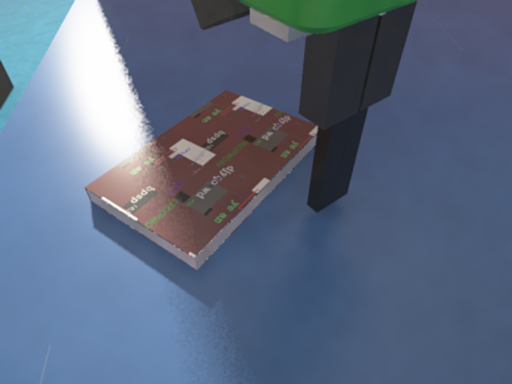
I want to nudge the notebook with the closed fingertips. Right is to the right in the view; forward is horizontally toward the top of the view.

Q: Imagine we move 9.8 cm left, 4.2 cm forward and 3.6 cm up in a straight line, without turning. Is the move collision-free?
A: Yes.
